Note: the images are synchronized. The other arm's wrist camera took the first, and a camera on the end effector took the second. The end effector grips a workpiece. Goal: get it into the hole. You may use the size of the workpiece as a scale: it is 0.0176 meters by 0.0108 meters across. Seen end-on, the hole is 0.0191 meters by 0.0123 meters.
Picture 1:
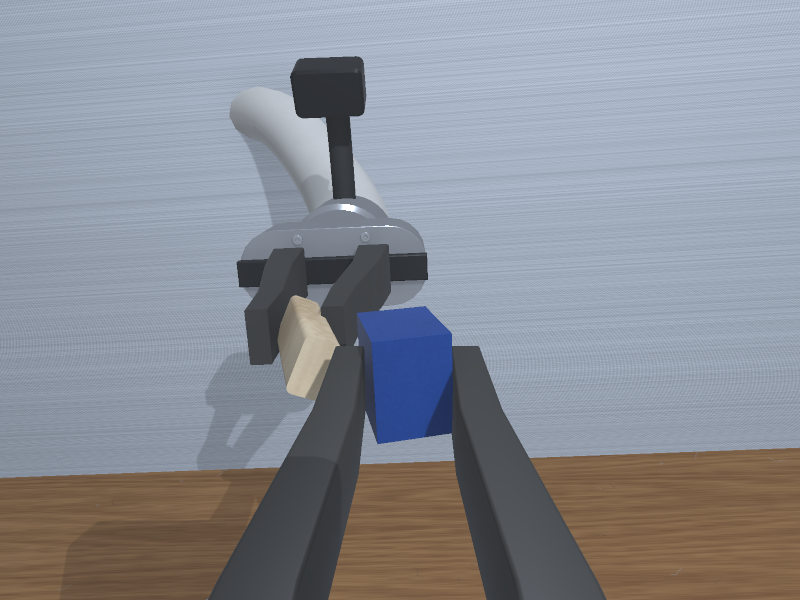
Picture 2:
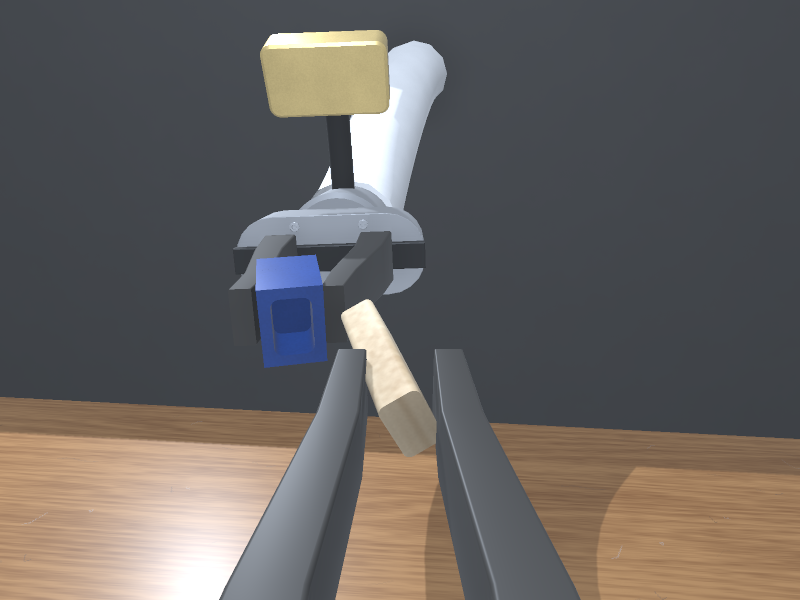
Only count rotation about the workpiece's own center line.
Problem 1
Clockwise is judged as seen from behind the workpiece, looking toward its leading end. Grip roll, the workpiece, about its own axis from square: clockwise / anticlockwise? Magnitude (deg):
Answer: anticlockwise, 26°
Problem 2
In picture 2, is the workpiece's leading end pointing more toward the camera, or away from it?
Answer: away
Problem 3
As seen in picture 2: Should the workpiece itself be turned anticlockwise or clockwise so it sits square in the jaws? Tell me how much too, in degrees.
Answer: clockwise, 26°
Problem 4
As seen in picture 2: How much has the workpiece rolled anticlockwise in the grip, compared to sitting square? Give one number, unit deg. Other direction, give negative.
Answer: 26
